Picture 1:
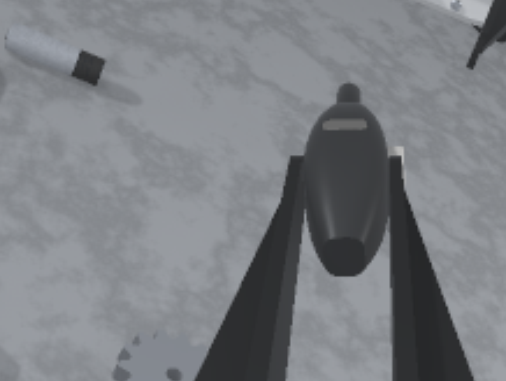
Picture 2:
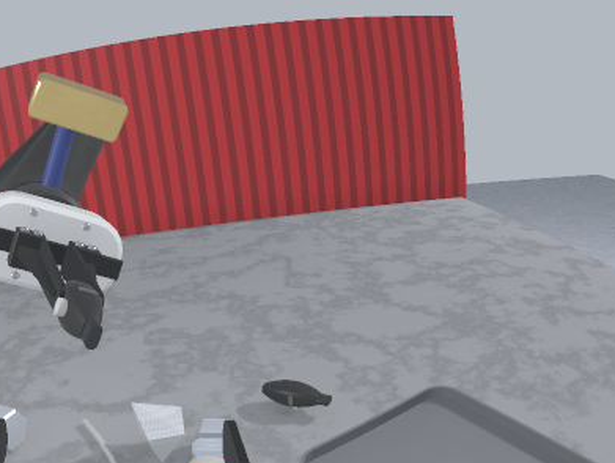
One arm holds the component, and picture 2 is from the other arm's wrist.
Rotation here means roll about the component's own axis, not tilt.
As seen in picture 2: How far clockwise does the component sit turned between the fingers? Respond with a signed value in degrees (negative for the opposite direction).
2
